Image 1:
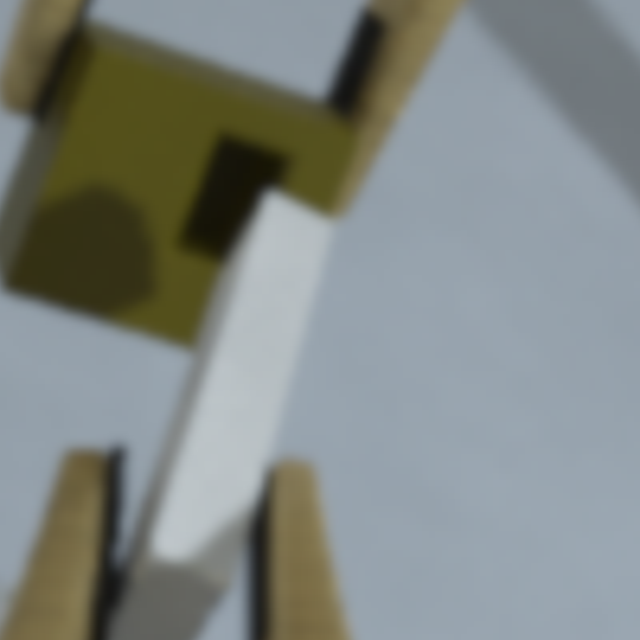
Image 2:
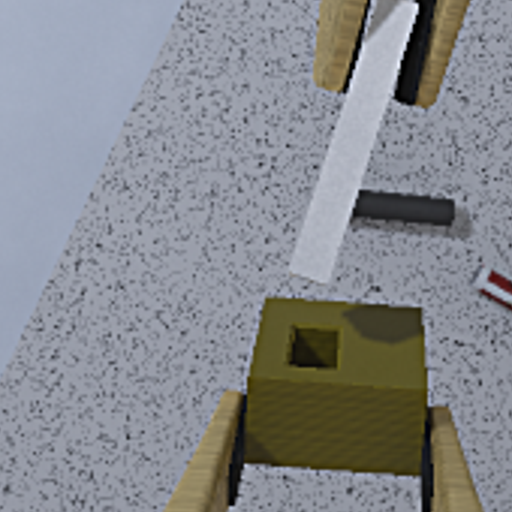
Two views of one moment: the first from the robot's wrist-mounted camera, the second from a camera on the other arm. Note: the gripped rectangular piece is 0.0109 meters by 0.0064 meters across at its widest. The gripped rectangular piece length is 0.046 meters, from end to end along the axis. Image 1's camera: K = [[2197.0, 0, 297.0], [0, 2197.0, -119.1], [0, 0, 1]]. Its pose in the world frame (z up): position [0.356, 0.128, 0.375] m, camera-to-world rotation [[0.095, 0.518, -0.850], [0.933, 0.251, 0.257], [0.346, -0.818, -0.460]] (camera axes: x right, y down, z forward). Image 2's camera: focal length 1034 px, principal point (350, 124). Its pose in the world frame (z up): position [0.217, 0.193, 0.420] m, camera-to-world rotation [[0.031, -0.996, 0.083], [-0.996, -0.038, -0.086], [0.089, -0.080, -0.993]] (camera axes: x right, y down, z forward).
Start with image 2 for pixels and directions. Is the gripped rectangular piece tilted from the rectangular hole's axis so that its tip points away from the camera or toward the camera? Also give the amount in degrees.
toward, 25 deg

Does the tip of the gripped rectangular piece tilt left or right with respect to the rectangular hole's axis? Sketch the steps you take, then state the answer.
Tip at (307, 278)
30 mm back along its center line: (367, 97)
If it were straight, that would be at (318, 97)
The difference has a component of 50.7 px right
At about 6.55 px/mm, that's 50.7 / 6.55 = 7.7 mm
Its back end leans asin(7.7 / 30) = 15° that way, so its tip points left
Final answer: left

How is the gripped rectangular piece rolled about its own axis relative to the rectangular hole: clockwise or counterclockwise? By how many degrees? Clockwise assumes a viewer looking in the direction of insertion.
clockwise, 2 deg

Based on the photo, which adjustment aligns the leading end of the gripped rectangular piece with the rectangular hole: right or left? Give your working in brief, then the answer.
Tip at (307, 278), rectangular hole at (315, 344)
Gap along the axis ≈ 11.7 mm
Pushed straight in, it lands at (304, 343)
Its miss has a component of 11.3 px left
Scale that way ≈ 6.25 px/mm
Offset = 11.3 / 6.25 = 1.8 mm
Final answer: right

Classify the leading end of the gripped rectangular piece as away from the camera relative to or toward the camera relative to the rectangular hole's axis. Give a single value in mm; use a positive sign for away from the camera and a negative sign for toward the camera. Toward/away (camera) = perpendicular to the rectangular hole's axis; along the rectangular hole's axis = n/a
+0.2

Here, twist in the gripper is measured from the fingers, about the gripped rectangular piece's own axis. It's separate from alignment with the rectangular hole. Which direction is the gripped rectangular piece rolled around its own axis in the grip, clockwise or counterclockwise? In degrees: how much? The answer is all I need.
clockwise, 21 deg
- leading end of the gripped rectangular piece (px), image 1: (276, 248)
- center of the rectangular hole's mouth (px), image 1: (232, 205)
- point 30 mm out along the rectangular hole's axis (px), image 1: (307, 305)
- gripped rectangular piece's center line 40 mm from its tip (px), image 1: (179, 557)
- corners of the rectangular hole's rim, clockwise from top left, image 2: (295, 323), (339, 327), (336, 367), (289, 363)
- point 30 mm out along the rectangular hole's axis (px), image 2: (326, 171)
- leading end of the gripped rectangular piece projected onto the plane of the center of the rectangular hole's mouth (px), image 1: (249, 212)
